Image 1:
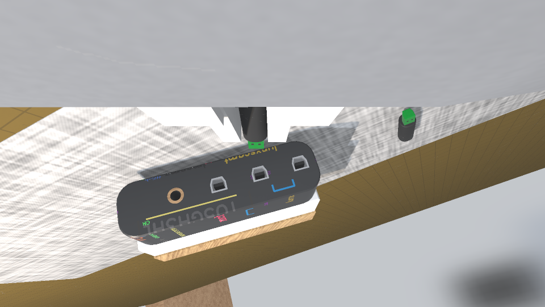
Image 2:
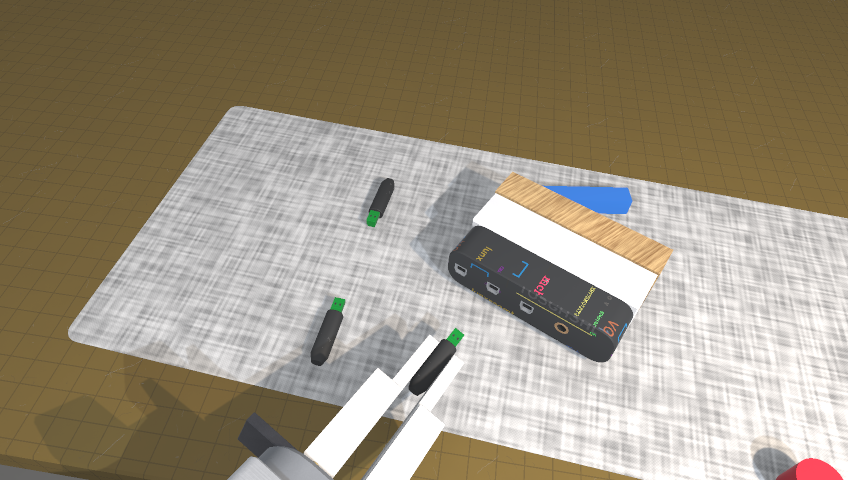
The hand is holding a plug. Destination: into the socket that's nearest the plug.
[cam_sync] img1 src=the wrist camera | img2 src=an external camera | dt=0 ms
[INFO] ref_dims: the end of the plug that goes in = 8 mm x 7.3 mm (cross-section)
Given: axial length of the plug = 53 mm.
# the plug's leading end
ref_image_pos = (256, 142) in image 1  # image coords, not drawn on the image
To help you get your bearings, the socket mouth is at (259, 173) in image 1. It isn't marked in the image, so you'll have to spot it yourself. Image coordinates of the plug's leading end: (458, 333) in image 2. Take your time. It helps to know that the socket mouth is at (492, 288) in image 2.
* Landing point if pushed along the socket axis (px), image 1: (259, 172)
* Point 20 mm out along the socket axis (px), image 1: (258, 161)
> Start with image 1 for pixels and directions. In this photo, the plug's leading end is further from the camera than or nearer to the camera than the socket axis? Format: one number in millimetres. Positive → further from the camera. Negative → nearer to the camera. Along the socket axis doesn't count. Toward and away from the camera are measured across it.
0.6
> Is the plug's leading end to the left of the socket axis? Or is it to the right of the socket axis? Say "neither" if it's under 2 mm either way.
neither
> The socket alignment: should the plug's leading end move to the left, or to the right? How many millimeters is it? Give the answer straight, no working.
Right, 0.1 mm
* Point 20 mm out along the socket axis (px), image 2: (478, 307)
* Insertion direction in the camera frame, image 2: [0.57, -0.61, 0.54]
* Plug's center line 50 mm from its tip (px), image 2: (416, 387)
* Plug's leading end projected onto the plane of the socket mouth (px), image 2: (492, 289)
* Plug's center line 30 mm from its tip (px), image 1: (253, 113)
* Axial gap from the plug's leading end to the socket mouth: 45.6 mm
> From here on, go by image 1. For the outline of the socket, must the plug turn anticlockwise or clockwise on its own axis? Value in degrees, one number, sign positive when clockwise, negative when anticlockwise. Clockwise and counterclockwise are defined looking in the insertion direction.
-16
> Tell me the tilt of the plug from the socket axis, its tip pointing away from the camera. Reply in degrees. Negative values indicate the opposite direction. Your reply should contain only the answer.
0
